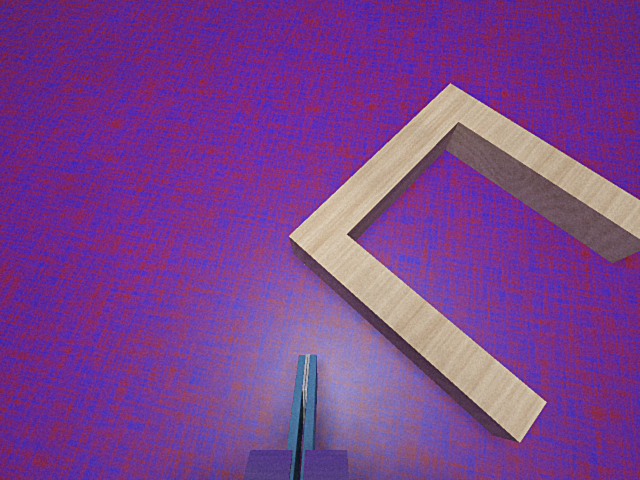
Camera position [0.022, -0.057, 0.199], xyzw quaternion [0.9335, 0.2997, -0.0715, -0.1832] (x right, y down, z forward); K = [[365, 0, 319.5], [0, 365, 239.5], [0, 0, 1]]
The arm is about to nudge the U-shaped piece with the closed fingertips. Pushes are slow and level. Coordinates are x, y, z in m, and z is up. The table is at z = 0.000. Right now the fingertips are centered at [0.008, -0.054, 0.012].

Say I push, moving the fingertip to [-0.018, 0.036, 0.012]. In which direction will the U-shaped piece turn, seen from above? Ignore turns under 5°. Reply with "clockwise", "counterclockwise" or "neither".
clockwise

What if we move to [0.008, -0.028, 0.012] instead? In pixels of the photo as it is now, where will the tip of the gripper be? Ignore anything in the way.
[339, 323]

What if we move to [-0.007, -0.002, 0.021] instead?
[345, 262]
